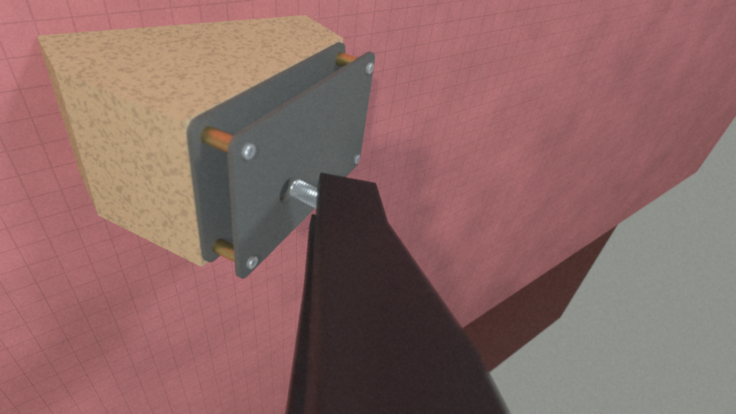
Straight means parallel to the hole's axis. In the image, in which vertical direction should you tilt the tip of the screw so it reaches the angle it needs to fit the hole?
Down
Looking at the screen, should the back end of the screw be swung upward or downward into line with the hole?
upward
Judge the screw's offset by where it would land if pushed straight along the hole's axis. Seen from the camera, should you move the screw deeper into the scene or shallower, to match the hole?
Deeper
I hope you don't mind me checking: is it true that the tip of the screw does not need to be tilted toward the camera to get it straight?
No
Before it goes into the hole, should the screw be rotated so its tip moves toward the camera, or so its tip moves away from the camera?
It should be rotated so its tip moves toward the camera.
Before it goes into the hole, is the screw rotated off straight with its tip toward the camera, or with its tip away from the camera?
It's rotated with its tip away from the camera.
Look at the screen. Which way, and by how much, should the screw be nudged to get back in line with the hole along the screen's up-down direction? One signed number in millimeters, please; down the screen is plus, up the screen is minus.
+1.9 mm
